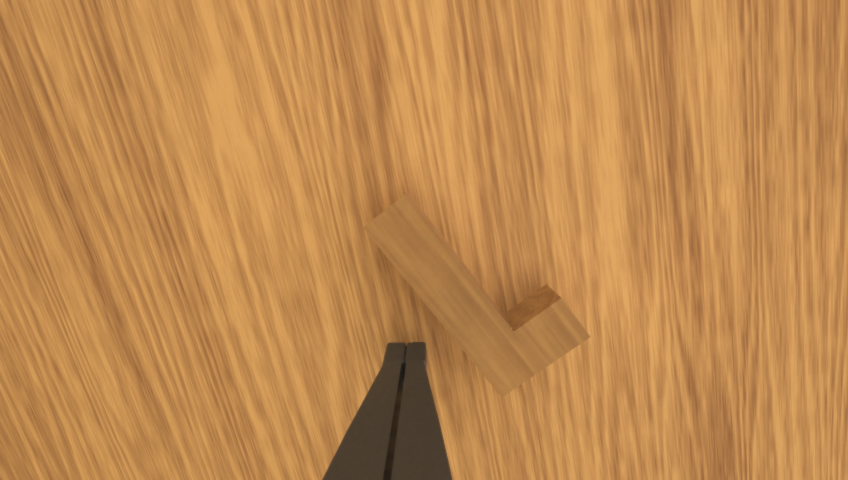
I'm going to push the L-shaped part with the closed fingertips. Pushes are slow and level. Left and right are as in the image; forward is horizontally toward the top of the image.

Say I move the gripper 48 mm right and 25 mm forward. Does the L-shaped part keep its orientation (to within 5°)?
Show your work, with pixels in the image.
The push goes from (406, 355) to (518, 302).
In the image, it goes mostly right.
The center of mass is at (473, 299).
The push's line passes below the center of mass.
Pushing right, below the center of mass, turns it counterclockwise.
Answer: No
